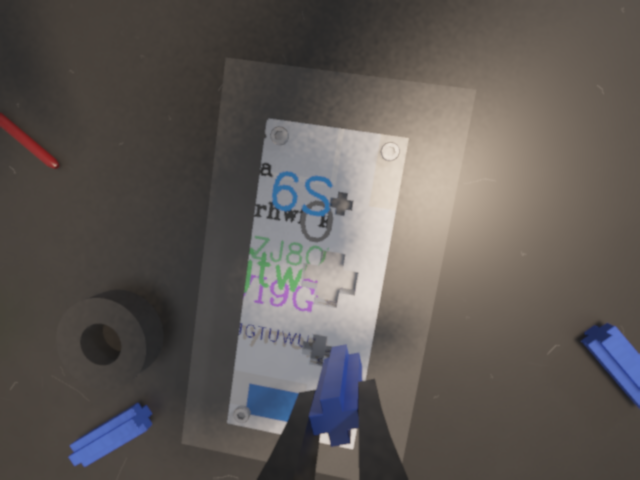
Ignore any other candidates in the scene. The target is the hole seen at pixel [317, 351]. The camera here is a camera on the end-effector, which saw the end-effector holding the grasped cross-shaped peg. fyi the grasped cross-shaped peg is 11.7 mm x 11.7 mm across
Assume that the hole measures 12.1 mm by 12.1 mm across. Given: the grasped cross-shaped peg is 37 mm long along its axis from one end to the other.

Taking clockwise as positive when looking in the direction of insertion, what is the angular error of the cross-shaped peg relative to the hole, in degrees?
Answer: -22°
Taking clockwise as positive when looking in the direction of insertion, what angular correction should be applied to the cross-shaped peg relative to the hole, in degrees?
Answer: 22°
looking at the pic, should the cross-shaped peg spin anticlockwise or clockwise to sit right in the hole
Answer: clockwise
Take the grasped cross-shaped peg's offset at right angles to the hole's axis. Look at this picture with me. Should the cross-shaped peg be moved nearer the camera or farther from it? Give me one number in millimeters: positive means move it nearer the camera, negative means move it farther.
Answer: -5 mm
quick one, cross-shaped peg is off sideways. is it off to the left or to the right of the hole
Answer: to the right
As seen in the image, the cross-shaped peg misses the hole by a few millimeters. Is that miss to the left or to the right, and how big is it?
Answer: To the right, 9 mm
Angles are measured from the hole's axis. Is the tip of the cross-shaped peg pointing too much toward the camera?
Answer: No
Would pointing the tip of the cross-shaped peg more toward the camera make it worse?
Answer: No
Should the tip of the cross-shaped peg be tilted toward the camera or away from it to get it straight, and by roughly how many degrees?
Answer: Toward the camera, 2°
